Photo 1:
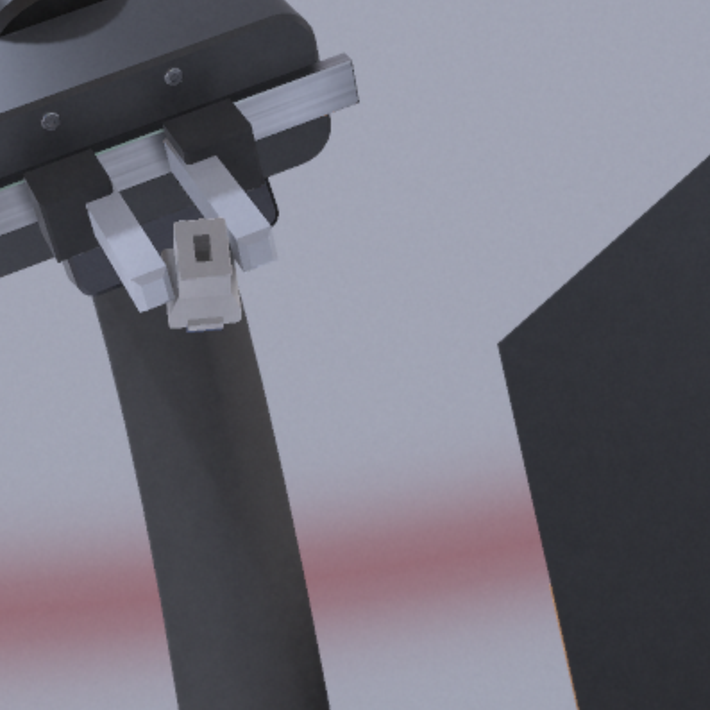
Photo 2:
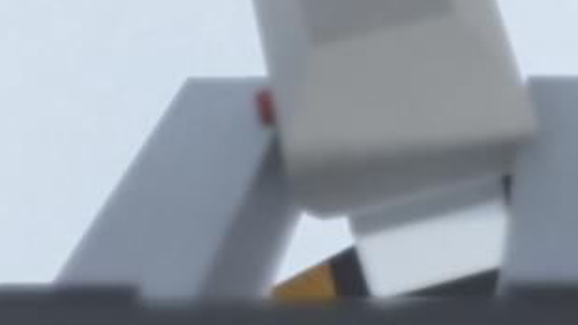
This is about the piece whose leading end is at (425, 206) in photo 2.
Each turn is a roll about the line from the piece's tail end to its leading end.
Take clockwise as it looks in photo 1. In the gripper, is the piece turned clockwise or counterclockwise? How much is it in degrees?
clockwise, 17°

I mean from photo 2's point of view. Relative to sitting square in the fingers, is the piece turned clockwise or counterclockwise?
counterclockwise

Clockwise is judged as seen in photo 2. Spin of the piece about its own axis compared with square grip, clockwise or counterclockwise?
counterclockwise
